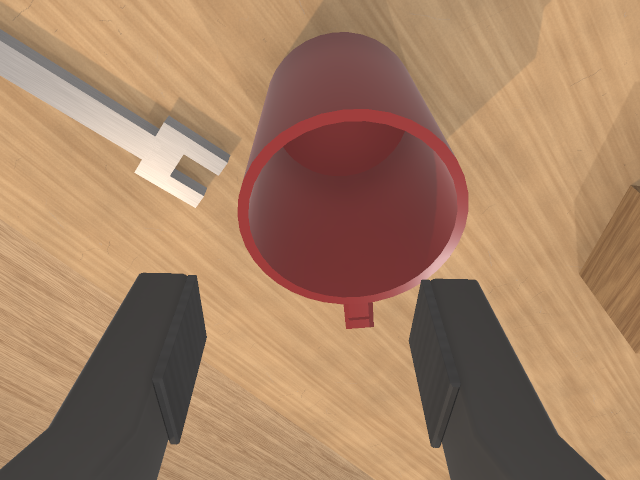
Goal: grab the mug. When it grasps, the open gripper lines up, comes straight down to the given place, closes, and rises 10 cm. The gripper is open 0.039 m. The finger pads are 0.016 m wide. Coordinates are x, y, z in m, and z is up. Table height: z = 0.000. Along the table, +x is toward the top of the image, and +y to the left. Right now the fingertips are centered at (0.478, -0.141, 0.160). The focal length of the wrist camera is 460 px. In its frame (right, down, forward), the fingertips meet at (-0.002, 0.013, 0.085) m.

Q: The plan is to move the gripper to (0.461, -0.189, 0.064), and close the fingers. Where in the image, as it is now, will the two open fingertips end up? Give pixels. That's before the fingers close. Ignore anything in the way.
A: (388, 158) and (491, 161)

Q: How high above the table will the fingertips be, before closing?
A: 0.064 m

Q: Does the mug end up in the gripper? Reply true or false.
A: true
